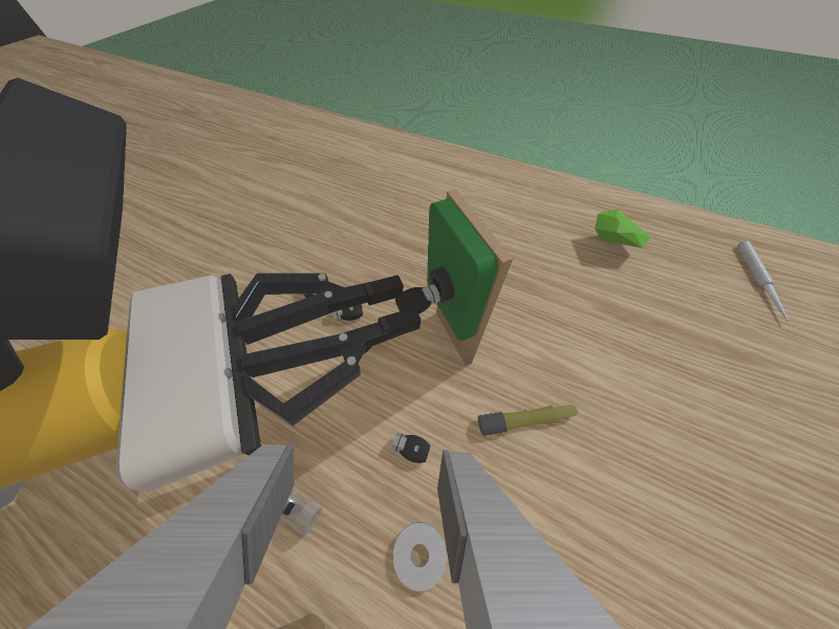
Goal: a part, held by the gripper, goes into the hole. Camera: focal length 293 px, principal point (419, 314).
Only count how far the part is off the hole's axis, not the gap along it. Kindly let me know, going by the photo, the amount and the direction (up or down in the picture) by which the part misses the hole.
Down, 3.6 mm
